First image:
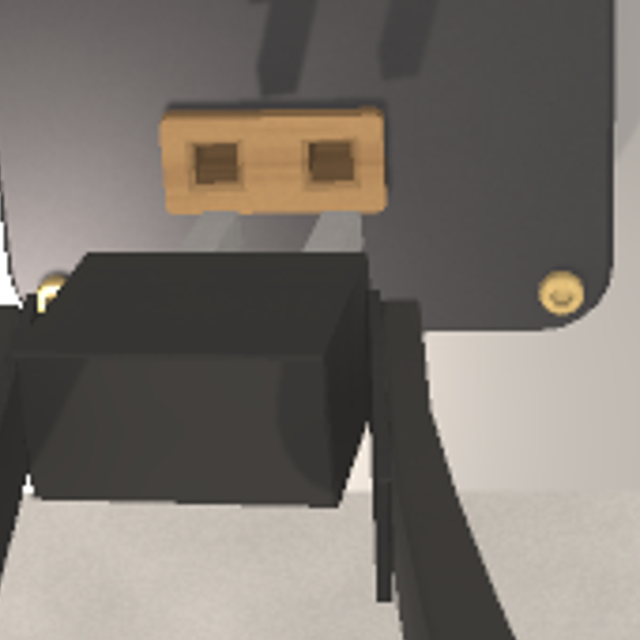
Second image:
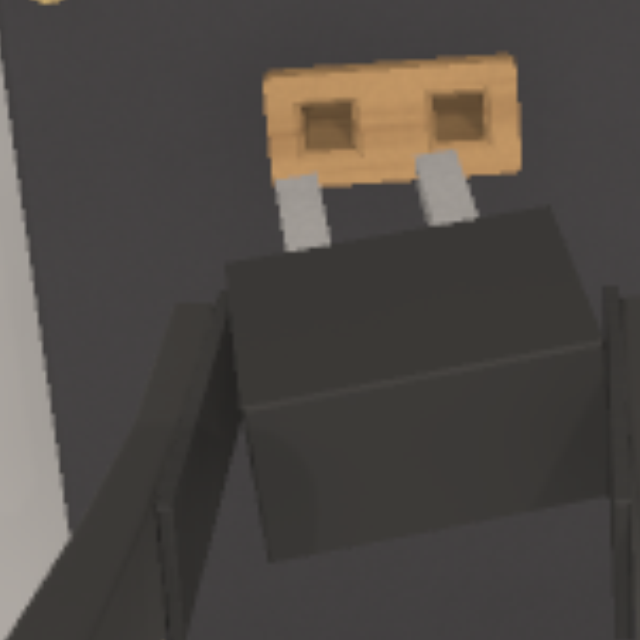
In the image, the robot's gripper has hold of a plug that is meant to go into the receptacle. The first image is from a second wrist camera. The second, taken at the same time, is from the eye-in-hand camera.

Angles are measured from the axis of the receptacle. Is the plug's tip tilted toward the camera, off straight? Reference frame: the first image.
No.

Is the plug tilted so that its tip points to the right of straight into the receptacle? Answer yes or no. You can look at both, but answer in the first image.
yes

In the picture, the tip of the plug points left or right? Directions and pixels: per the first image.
right
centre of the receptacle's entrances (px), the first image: (272, 165)
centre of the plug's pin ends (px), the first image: (282, 227)
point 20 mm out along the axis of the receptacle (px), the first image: (254, 260)
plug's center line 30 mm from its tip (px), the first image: (204, 372)
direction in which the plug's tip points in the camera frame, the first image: [0.20, -0.30, 0.93]
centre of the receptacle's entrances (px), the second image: (393, 125)
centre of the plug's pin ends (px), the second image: (368, 183)
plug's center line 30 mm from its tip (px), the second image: (416, 375)
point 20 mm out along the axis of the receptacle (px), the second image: (392, 218)
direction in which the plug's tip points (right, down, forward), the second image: [-0.18, -0.39, 0.90]
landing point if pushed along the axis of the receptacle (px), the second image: (370, 124)
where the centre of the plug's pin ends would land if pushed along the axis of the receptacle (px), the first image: (293, 167)

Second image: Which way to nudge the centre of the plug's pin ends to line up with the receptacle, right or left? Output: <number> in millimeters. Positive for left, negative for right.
-2.1
